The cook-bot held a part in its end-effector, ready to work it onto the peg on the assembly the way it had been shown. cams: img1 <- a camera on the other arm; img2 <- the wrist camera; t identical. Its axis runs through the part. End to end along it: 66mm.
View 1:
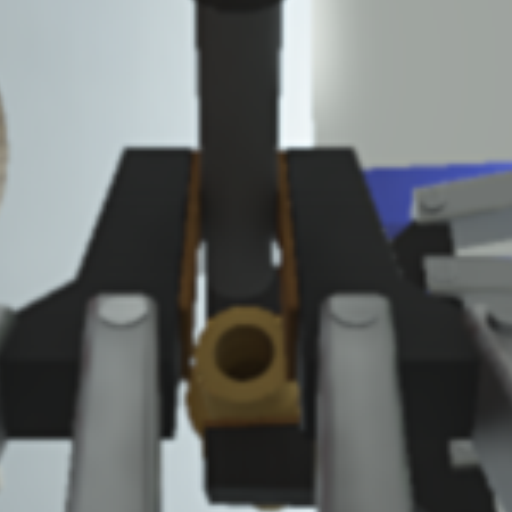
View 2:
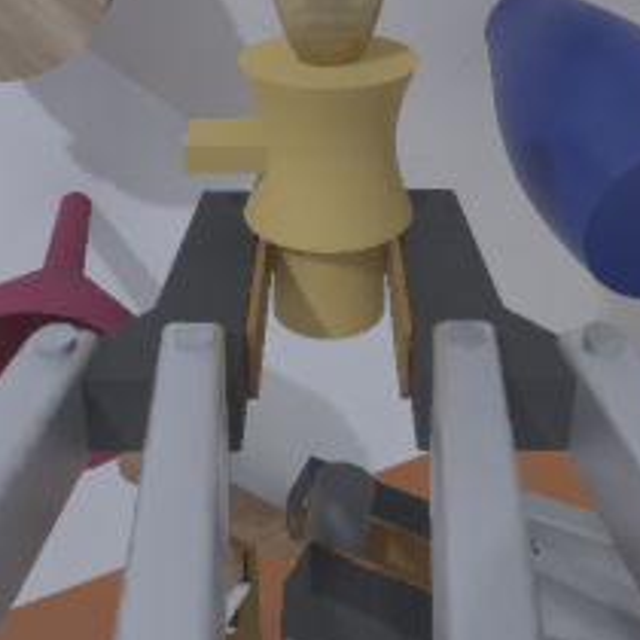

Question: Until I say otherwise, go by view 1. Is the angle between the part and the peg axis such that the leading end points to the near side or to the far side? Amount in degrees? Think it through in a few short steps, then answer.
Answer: Leading end at [244, 352]
20 mm back along its center line: [254, 401]
If it were straight, that would be at [243, 417]
The difference has a component of 15.7 px to the far side
At about 5.05 px/mm, that's 15.7 / 5.05 = 3.1 mm
Its back end leans asin(3.1 / 20) = 9° that way, so its leading end points to the near side
=> Near side, 9 deg
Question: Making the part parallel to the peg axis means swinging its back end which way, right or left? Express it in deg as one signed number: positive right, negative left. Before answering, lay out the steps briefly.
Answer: Leading end at [244, 352]
20 mm back along its center line: [254, 401]
If it were straight, that would be at [243, 417]
The difference has a component of 10.5 px right
At about 5.61 px/mm, that's 10.5 / 5.61 = 1.9 mm
Its back end leans asin(1.9 / 20) = 5° that way, so its leading end points left
=> -5
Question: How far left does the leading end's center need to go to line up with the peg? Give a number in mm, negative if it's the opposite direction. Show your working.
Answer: Leading end at [244, 352], peg at [238, 269]
Gap along the axis ≈ 30.9 mm
Pushed straight on, it lands at [244, 228]
Its miss has a component of 5.8 px right
Scale that way ≈ 7.02 px/mm
Offset = 5.8 / 7.02 = 0.8 mm
=> 0.8
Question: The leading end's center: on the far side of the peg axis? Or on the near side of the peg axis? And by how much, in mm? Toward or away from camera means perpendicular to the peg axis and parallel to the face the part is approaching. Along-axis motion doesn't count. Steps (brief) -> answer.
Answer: View 1: leading end at [244, 352], peg at [238, 269]
View 2: leading end at [329, 307], peg at [345, 481]
Let g be the gap along the axis, d the offset away from view 1's camera, and s the offset to the right in view 1
s ≈ 0.8 mm
In view 1 it looks 13.4 mm out along the axis: 0.62 g - 0.78 d = 13.4
In view 2 it looks -7.2 mm across the axis (right is positive): -0.99 d + 0.15 s = -7.2
Solving: g = 30.9 mm, d = 7.4 mm
=> Far side, 7.4 mm
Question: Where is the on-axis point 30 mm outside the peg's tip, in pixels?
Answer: [238, 389]
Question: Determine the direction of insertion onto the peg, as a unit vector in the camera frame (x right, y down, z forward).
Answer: [0.00, -0.76, -0.65]
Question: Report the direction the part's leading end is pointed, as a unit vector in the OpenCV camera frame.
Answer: [-0.09, -0.65, -0.76]
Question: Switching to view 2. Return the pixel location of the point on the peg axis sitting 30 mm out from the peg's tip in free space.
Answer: [376, 316]
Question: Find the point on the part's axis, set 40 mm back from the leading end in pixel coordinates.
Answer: [328, 54]
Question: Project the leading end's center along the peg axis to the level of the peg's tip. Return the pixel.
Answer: [299, 479]
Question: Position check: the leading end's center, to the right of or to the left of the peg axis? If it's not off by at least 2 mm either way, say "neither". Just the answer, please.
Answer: Left
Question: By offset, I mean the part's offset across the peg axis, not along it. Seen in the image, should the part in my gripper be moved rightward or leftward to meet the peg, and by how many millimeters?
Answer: Rightward, 7.3 mm
